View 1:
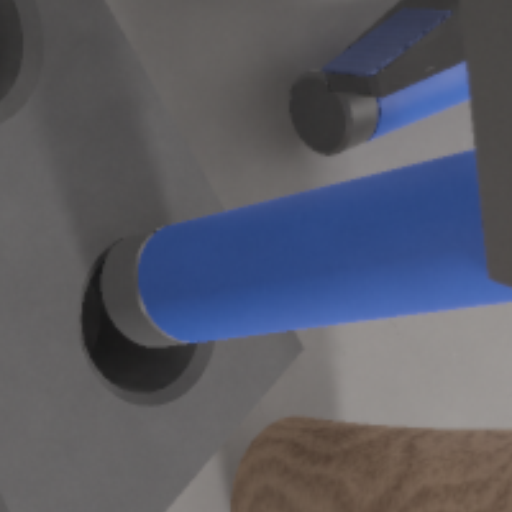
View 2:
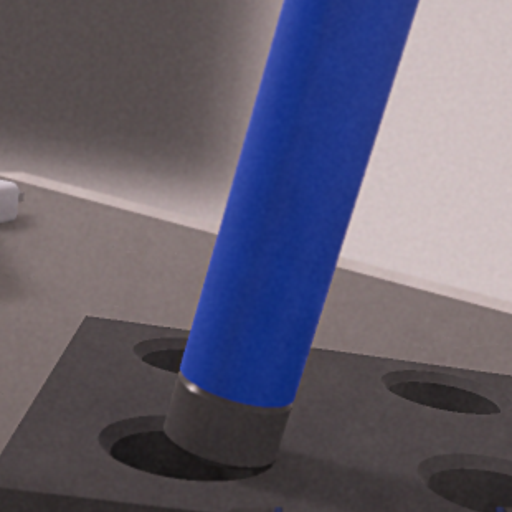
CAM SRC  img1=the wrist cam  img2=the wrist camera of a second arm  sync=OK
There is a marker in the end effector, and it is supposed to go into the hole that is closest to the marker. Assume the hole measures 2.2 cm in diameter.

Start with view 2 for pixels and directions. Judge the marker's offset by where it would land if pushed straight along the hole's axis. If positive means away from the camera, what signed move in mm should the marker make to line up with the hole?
+1.6 mm
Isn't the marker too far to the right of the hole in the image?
Yes
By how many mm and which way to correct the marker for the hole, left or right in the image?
4.4 mm left
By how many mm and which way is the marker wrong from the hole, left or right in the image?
4.4 mm right
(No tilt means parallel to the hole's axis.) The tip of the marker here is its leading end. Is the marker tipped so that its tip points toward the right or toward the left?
Its tip points toward the left.
